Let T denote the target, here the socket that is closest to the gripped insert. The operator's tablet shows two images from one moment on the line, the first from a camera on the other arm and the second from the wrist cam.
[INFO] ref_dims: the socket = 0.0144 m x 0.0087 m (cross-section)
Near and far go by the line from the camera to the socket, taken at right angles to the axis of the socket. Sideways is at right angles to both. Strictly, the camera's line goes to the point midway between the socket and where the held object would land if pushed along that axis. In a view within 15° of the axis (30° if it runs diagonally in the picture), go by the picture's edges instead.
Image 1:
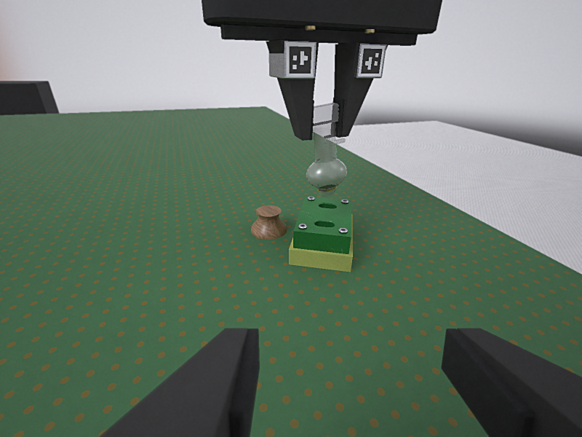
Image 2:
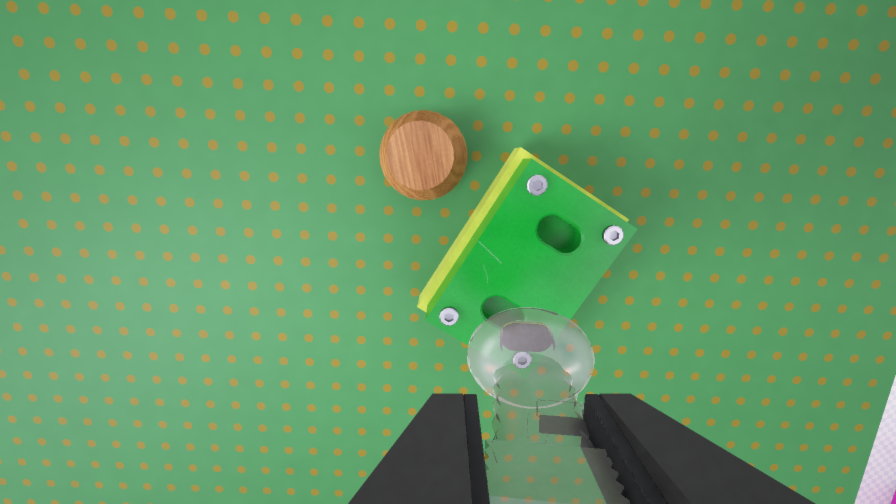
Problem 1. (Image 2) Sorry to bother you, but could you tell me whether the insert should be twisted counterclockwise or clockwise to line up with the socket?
Clockwise
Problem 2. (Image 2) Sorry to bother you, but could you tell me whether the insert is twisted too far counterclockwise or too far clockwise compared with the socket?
Counterclockwise
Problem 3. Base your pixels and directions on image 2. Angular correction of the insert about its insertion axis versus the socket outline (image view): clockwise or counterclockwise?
clockwise
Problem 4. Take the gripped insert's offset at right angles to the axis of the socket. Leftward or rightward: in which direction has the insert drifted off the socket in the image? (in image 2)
Rightward
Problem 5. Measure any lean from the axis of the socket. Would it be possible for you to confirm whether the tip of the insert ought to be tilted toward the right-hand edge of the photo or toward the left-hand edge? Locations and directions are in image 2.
It ought to be tilted toward the left-hand edge.
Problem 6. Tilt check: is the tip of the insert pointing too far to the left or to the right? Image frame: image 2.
right
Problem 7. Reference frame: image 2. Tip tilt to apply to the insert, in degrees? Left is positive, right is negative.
+6°
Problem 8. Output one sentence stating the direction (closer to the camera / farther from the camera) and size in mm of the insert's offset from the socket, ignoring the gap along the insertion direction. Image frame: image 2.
The insert is 3 mm closer to the camera.
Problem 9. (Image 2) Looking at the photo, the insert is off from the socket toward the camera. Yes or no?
Yes
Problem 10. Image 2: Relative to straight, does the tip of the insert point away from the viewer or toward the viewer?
away
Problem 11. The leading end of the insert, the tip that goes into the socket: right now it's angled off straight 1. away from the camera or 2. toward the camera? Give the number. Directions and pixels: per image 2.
1
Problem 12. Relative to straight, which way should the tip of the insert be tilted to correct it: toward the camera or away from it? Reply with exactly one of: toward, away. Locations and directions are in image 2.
toward
